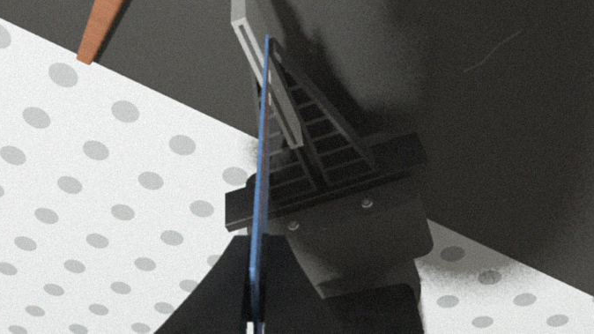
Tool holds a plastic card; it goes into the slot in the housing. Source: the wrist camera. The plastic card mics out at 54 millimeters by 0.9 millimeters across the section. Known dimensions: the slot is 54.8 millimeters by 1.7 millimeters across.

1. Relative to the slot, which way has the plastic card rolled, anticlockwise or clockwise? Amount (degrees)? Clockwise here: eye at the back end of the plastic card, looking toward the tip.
20 deg clockwise
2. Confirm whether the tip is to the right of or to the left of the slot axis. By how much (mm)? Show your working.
Tip at x=267, y=103, slot at x=270, y=90
Gap along the axis ≈ 4.8 mm
Pushed straight in, it lands at x=267, y=95
Its miss has a component of 3.8 px to the left
Scale that way ≈ 2.83 px/mm
Offset = 3.8 / 2.83 = 1.3 mm
=> 1.3 mm left
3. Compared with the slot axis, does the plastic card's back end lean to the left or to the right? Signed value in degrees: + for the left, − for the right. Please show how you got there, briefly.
Tip at x=267, y=103
50 mm back along its center line: x=262, y=214
If it were straight, that would be at x=277, y=211
The difference has a component of 15.1 px to the left
At about 3.75 px/mm, that's 15.1 / 3.75 = 4.0 mm
Its back end leans asin(4.0 / 50) = 5° that way, so its tip points to the right
=> 5
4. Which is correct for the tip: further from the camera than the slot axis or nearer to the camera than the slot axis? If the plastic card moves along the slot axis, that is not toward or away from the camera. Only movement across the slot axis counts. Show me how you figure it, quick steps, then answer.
Tip at x=267, y=103, slot at x=270, y=90
Gap along the axis ≈ 4.8 mm
Pushed straight in, it lands at x=267, y=95
Its miss has a component of 4.9 px further from the camera
Scale that way ≈ 2.34 px/mm
Offset = 4.9 / 2.34 = 2.1 mm
=> further
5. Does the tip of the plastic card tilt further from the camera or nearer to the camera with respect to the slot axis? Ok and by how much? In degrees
1 deg nearer
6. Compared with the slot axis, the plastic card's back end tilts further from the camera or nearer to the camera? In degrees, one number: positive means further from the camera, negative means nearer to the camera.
1
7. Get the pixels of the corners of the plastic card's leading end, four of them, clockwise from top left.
x=265, y=38, x=268, y=38, x=269, y=157, x=267, y=157
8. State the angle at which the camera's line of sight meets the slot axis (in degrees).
34
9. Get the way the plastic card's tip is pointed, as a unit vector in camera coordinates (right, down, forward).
[0.00, -0.59, 0.81]
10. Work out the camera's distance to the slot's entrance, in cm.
17.9 cm
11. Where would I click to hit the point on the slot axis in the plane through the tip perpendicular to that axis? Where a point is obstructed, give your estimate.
x=271, y=97
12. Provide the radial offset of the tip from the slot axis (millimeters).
2.5
